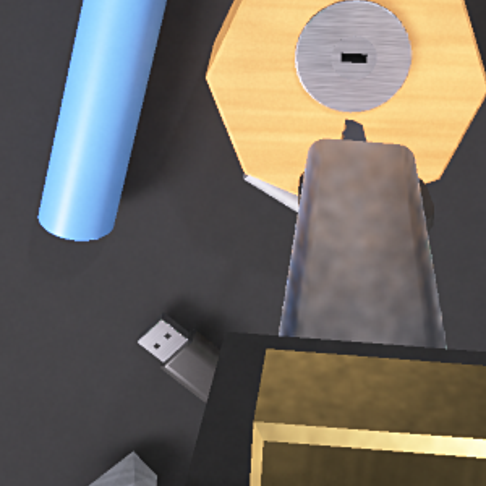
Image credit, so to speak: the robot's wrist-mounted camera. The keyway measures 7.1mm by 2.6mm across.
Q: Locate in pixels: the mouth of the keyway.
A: (354, 58)

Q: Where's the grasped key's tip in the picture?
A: (348, 123)

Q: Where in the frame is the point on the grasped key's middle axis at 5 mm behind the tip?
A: (350, 130)

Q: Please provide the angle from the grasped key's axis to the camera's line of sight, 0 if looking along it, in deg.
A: 21

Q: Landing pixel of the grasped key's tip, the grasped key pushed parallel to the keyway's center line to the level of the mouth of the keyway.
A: (341, 96)

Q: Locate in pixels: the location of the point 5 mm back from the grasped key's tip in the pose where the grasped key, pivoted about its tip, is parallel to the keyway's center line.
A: (350, 130)

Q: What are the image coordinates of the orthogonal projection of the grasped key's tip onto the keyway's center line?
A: (362, 81)

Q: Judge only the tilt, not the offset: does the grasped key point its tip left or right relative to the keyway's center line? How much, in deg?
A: 1 degree right

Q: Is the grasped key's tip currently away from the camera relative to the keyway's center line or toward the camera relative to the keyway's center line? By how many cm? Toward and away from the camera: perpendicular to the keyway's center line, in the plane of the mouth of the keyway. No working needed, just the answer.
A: 0.94 cm away

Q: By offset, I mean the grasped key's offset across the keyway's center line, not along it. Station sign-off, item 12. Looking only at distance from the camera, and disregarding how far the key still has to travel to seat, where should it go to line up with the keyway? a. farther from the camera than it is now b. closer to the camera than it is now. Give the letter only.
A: b

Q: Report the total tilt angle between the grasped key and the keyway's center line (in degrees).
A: 1
